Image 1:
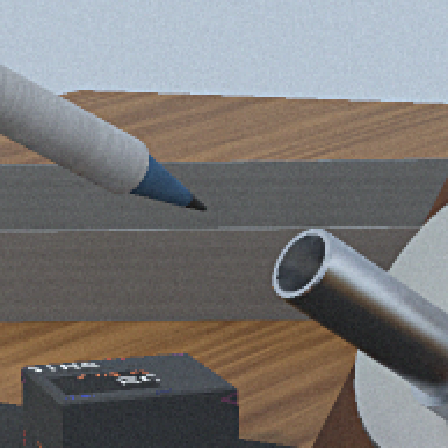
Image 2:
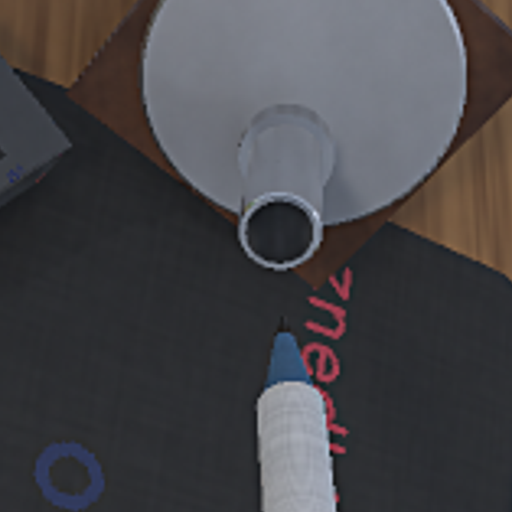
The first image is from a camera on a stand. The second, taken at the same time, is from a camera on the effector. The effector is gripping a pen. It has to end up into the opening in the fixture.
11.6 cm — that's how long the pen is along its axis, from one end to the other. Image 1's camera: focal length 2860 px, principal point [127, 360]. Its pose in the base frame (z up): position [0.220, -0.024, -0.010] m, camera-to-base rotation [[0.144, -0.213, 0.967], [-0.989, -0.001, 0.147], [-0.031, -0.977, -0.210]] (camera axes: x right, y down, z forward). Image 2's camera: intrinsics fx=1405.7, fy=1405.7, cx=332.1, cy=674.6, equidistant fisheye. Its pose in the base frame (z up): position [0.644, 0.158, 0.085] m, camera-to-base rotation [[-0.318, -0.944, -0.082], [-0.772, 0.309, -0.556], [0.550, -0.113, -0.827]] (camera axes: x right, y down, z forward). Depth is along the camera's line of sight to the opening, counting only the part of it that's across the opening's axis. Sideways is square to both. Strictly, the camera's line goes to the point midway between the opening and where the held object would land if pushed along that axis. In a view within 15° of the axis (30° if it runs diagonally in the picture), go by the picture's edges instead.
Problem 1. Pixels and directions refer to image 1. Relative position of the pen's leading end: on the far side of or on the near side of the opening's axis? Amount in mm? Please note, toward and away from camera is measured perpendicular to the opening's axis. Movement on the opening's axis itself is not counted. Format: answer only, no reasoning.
near side, 4 mm
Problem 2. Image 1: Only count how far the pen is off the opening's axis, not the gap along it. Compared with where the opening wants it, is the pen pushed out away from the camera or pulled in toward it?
Pulled in
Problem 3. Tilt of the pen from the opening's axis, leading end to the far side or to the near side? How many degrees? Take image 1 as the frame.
far side, 13°
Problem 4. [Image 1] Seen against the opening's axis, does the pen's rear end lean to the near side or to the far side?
near side
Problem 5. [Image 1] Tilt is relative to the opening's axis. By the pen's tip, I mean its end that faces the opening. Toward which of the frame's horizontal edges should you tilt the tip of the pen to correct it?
Toward the bottom edge
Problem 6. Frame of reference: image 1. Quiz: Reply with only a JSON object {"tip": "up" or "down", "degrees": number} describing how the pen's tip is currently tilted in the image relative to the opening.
{"tip": "up", "degrees": 4}
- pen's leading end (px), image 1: [204, 208]
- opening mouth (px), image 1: [300, 263]
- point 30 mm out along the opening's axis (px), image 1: [176, 180]
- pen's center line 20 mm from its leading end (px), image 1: [127, 167]
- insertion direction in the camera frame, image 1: [0.71, 0.44, 0.55]
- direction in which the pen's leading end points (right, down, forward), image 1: [0.63, 0.29, 0.72]
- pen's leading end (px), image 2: [282, 318]
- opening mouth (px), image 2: [279, 232]
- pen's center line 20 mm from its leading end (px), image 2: [290, 405]
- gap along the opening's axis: 25 mm
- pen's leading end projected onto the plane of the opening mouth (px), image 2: [287, 255]
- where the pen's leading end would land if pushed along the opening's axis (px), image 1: [307, 277]
